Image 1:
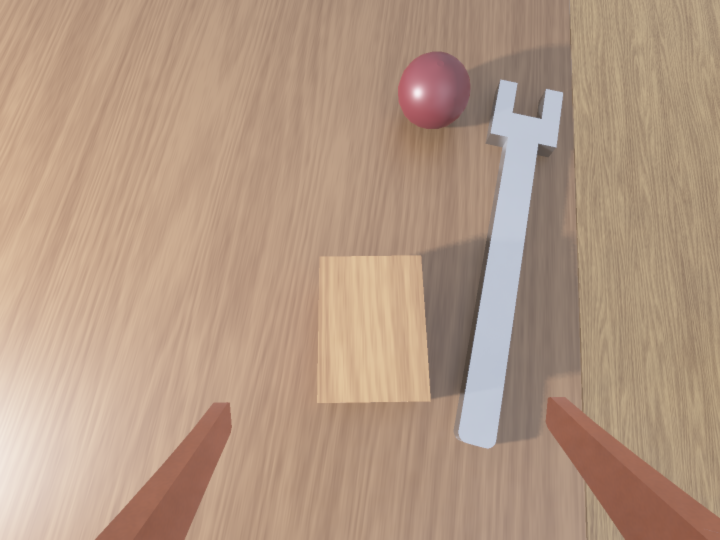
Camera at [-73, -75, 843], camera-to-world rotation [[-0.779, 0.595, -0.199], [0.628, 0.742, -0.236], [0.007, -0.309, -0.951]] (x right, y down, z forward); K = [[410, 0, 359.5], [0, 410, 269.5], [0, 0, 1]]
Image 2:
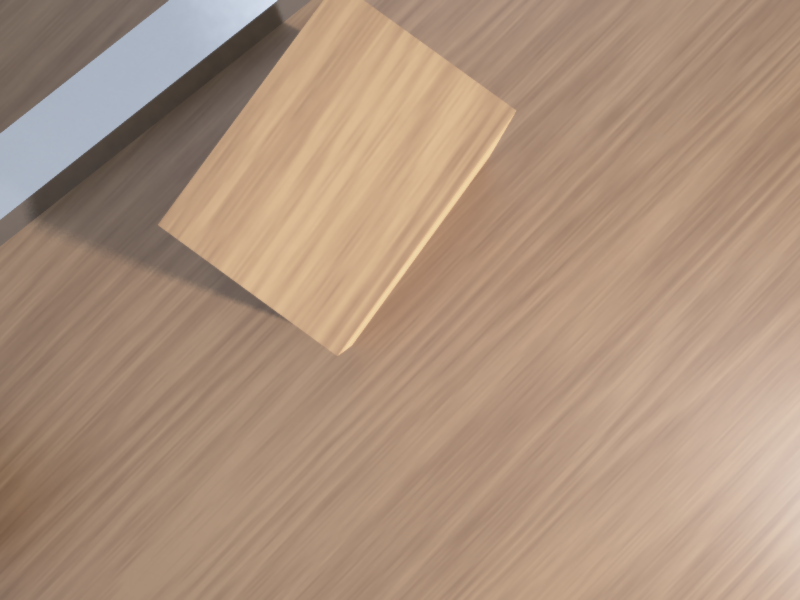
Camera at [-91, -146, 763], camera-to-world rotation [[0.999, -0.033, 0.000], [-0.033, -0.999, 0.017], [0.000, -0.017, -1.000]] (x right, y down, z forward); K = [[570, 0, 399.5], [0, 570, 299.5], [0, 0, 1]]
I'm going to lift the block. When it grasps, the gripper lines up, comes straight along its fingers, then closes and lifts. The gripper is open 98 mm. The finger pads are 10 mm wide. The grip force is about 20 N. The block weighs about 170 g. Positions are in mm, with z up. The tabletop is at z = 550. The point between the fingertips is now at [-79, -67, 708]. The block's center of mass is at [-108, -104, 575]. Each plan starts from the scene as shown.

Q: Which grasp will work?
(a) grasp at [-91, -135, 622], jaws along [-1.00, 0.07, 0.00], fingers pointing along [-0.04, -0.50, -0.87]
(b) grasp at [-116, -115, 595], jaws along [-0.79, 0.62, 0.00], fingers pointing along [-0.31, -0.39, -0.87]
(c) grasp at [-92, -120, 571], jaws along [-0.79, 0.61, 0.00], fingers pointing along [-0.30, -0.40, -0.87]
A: (b)
